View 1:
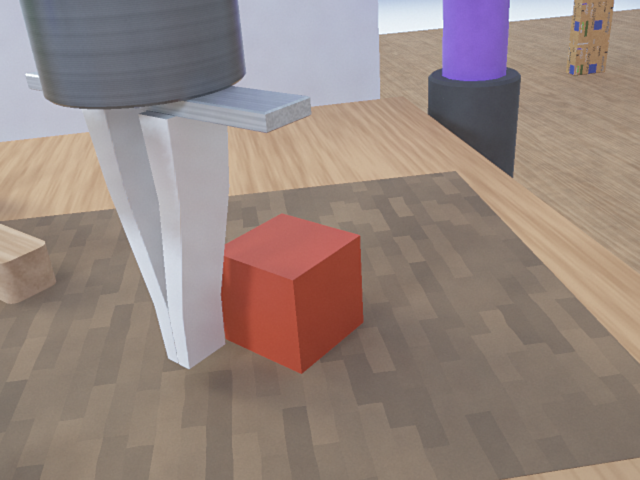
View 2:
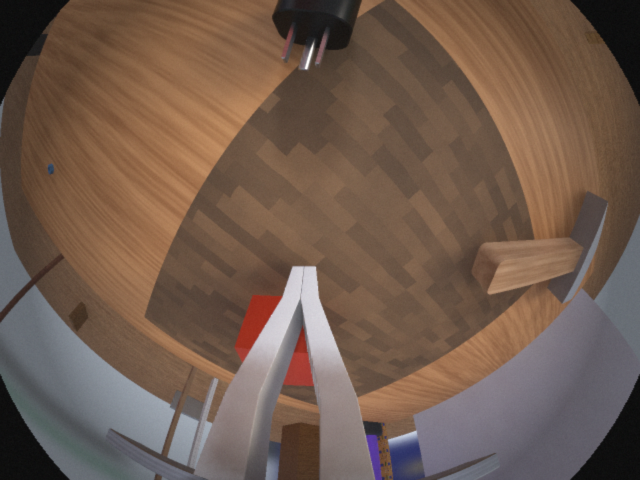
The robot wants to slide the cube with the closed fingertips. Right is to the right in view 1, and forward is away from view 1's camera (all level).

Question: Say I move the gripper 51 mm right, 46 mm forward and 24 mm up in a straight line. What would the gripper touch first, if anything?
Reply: The cube
